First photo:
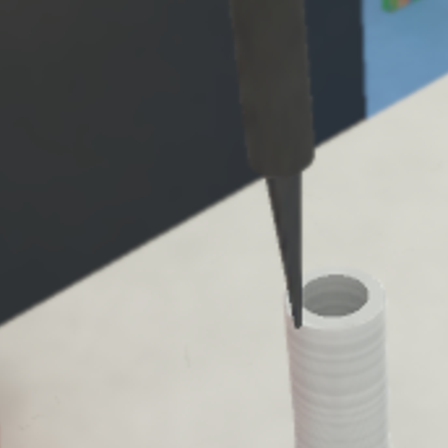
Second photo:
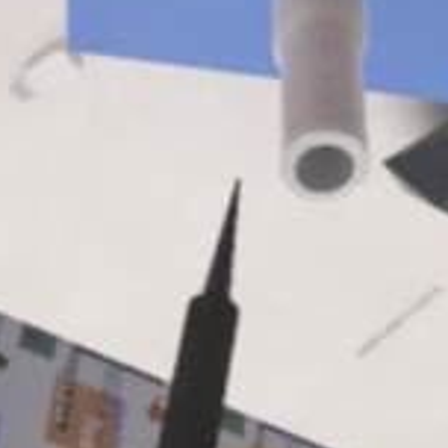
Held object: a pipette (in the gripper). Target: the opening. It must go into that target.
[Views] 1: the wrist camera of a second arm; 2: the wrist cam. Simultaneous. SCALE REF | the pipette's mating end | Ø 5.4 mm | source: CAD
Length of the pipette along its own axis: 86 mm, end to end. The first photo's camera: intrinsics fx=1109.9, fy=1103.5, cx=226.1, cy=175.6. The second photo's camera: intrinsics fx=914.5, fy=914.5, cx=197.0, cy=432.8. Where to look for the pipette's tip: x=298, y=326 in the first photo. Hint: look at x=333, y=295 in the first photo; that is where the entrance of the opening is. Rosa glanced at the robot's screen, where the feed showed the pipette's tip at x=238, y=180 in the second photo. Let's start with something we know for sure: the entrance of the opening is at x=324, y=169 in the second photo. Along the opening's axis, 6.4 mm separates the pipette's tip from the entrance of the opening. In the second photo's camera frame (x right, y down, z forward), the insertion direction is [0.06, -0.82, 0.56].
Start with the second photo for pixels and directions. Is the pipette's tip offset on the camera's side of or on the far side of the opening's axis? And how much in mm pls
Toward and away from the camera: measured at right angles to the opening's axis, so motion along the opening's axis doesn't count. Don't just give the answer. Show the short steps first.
The second photo: leading end at x=238, y=180, opening at x=324, y=169
The first photo: leading end at x=298, y=326, opening at x=333, y=295
Let g be the gap along the axis, d the offset away from the second photo's camera, and s the offset to the right in the second photo
s ≈ -16.3 mm
In the second photo it looks 0.9 mm out along the axis: 0.64 g + 0.77 d + 0.05 s = 0.9
In the first photo it looks -4.4 mm out along the axis: 0.79 g - 0.1 d + 0.6 s = -4.4
Solving: g = 6.4 mm, d = -3.1 mm
So: 3.1 mm to the camera's side

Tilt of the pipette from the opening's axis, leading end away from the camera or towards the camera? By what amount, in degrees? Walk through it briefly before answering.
If it were straight, the pipette would be seen about 40° from end-on
It's seen about 41° from end-on
Its tail end leans 41 - 40 = 1° away from the camera, so its leading end points towards the camera
So: 1° towards

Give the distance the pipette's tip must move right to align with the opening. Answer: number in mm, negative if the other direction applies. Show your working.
Leading end at x=238, y=180, opening at x=324, y=169
Gap along the axis ≈ 6.4 mm
Pushed straight in, it lands at x=239, y=158
Its miss has a component of 85.2 px left
Scale that way ≈ 5.22 px/mm
Offset = 85.2 / 5.22 = 16.3 mm
So: 16.3

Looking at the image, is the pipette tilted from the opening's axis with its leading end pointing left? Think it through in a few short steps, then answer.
Leading end at x=238, y=180
50 mm back along its center line: x=197, y=393
If it were straight, that would be at x=228, y=393
The difference has a component of 31.0 px left
At about 6.33 px/mm, that's 31.0 / 6.33 = 4.9 mm
Its tail end leans asin(4.9 / 50) = 6° that way, so its leading end points right
So: No

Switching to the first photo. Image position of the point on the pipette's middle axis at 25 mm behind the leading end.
x=285, y=199

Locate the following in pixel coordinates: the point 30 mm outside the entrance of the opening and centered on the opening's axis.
x=324, y=141

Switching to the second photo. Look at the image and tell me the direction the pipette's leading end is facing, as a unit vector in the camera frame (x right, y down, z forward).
[0.15, -0.82, 0.54]

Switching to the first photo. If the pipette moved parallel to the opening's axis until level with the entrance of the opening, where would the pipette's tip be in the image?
x=300, y=358

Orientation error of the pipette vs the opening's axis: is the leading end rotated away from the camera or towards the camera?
Away

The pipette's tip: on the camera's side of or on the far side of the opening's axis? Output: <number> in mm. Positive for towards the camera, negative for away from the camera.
15.5

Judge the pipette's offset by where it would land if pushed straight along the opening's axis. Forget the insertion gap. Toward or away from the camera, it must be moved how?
Away from the camera
